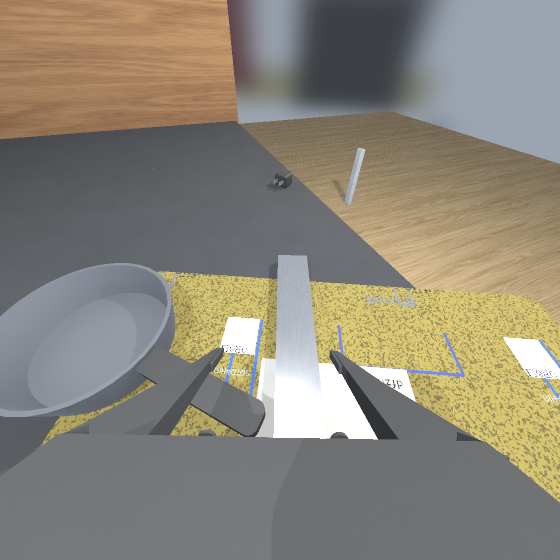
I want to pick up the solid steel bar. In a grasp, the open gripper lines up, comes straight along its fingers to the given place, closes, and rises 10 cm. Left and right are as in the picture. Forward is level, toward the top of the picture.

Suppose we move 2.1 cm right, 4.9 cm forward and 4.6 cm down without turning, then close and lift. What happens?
It's held firmly, and lifts cleanly.
